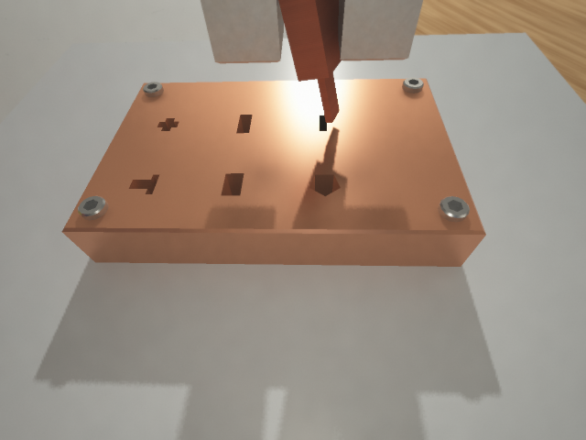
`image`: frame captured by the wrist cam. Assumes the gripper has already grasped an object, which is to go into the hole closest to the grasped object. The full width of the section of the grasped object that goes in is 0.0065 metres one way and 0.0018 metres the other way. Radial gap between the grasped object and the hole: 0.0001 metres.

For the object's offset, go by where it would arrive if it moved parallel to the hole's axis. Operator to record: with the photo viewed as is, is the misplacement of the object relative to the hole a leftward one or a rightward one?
Rightward
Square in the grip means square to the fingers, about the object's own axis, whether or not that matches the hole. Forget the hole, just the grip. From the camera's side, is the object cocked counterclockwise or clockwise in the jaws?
clockwise
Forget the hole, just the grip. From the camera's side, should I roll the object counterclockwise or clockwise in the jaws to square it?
counterclockwise
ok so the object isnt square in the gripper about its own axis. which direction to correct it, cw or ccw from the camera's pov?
ccw
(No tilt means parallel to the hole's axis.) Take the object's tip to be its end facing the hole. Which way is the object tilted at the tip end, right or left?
Right
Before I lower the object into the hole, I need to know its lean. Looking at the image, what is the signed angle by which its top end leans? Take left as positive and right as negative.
14°
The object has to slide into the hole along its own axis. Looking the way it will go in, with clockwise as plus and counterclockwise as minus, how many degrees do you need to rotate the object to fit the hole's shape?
-18°
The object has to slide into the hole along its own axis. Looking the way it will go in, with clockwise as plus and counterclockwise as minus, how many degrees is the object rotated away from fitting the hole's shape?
+18°
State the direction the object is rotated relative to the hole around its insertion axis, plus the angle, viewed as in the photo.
clockwise, 18°
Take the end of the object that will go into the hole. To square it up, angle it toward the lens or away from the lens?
Away from the lens
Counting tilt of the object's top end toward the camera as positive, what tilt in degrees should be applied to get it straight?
11°
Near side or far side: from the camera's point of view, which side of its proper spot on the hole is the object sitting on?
Near side
